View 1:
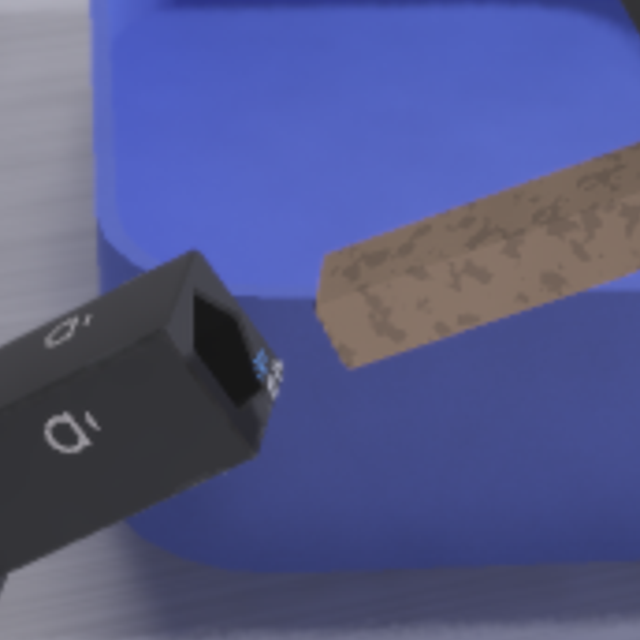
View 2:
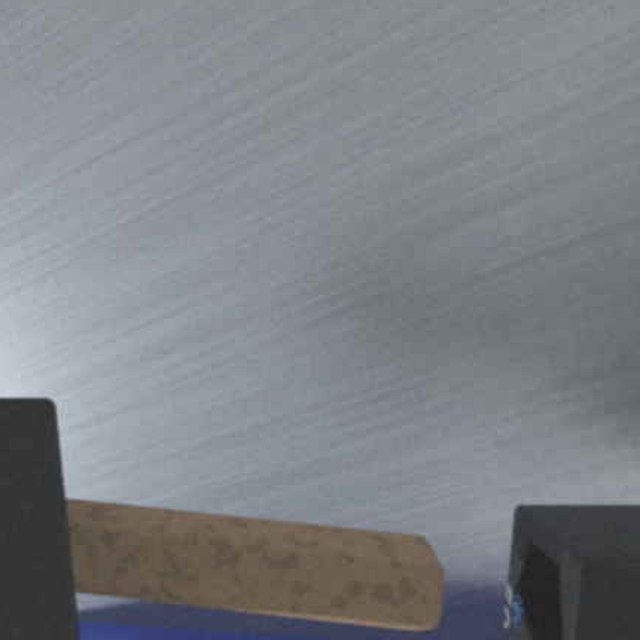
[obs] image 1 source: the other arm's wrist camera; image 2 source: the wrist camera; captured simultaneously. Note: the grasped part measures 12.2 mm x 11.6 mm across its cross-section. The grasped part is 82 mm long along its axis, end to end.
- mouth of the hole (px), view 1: (227, 350)
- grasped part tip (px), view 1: (339, 316)
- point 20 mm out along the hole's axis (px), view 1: (390, 270)
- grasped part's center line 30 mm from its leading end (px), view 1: (602, 224)
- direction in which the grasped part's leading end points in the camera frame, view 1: [-0.88, 0.26, 0.39]
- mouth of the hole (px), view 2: (537, 595)
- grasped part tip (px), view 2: (431, 587)
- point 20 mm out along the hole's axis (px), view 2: (377, 595)
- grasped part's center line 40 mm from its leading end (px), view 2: (115, 553)
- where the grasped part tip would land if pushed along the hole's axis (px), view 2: (530, 587)
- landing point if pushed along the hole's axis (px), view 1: (238, 365)
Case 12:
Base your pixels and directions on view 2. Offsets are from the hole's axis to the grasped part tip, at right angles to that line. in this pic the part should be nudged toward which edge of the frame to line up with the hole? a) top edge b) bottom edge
b
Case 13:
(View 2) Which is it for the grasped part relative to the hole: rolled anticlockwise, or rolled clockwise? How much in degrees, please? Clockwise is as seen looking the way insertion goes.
clockwise, 5°
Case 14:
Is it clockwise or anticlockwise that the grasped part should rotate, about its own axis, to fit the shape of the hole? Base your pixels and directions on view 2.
anticlockwise
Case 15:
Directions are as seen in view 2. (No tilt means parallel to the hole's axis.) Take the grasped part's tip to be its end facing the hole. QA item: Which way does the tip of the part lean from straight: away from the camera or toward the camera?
The tip leans 2° toward the camera.
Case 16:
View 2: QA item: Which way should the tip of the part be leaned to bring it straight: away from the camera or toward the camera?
The tip should be leaned 2° away from the camera.
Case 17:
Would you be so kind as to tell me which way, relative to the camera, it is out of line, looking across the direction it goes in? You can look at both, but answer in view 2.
Away from the camera
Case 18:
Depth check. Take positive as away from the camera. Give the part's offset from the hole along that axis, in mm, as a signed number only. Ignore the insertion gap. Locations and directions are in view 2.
+1.8
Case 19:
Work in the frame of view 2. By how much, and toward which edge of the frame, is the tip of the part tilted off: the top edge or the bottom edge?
6° toward the bottom edge
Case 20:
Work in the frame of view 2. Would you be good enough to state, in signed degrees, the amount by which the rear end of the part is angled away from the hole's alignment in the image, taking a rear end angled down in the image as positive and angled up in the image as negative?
-6°
